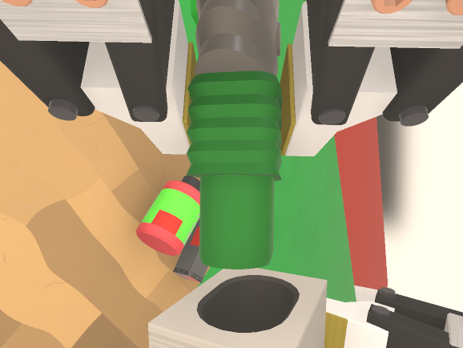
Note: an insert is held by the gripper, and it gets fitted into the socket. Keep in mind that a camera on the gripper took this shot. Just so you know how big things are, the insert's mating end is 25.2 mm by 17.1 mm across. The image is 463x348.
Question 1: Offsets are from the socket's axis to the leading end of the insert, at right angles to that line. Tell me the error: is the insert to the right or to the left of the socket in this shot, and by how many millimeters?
To the left, 3.1 millimeters
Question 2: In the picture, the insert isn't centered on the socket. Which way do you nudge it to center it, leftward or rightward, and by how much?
Rightward, 3.1 mm
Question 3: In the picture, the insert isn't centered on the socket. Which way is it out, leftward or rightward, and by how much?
Leftward, 3.1 mm
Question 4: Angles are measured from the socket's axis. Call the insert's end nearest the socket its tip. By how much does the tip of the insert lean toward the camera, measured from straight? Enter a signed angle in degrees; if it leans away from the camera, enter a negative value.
8°
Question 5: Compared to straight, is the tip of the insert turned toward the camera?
Yes
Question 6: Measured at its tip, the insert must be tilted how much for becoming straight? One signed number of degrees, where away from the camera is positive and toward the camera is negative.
+8°
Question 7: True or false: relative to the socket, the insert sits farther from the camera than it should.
True
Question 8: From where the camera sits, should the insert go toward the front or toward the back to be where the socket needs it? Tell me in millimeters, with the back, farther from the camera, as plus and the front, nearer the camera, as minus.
-1.2 mm
